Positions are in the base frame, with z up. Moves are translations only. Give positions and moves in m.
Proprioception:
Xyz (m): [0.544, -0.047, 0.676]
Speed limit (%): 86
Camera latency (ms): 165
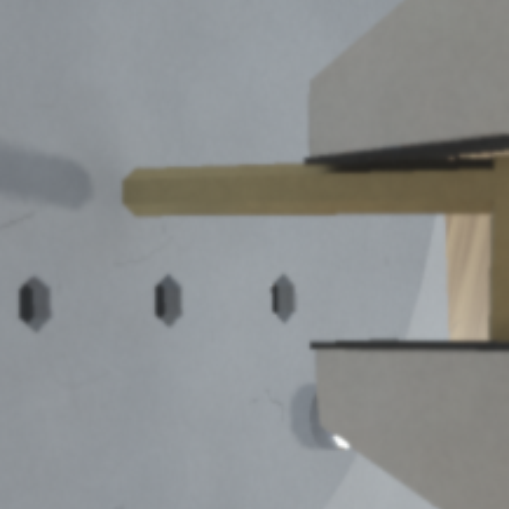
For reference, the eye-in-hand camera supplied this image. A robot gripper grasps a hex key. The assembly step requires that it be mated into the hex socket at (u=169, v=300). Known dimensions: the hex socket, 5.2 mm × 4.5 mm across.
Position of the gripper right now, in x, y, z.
[0.544, -0.047, 0.676]
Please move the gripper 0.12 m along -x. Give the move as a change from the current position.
[-0.120, 0.000, 0.000]
